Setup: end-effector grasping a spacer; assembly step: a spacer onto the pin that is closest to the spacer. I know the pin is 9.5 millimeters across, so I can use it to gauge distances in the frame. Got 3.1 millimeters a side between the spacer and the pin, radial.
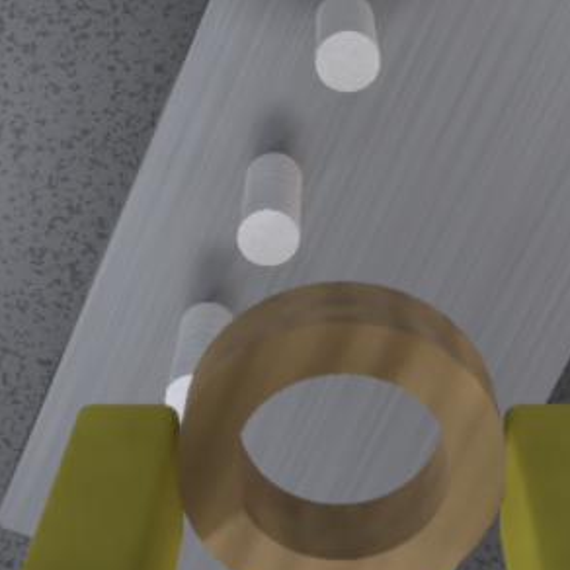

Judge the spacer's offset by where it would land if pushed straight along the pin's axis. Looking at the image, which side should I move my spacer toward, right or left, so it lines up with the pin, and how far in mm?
Right, 2 mm
